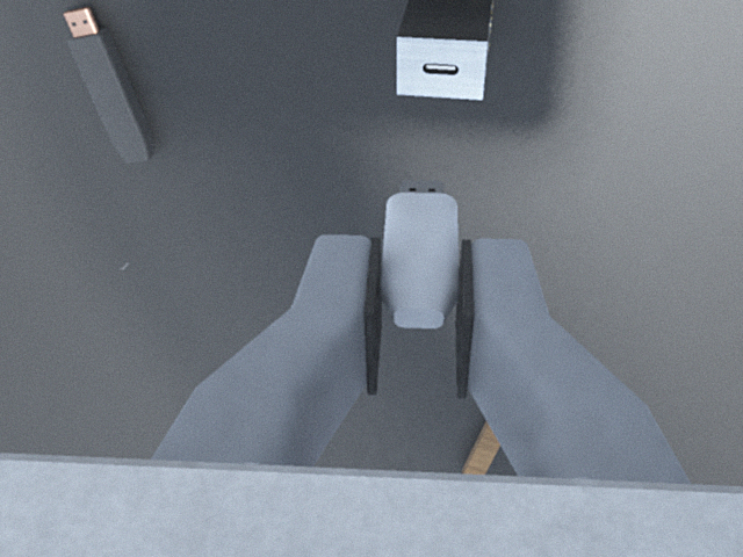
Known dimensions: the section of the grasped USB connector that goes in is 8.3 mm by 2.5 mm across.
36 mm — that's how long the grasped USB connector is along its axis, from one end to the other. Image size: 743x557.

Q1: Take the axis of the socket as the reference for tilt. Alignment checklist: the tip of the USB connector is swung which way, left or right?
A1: left
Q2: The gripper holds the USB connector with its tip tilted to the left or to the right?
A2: The tip is tilted to the left.
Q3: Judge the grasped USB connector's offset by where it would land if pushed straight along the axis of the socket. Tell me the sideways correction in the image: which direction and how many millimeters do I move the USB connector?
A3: Left, 1.1 mm
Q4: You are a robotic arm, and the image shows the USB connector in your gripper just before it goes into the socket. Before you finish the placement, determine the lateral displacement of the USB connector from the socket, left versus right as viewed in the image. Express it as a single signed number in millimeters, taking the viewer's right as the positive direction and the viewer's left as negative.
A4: +1.1 mm
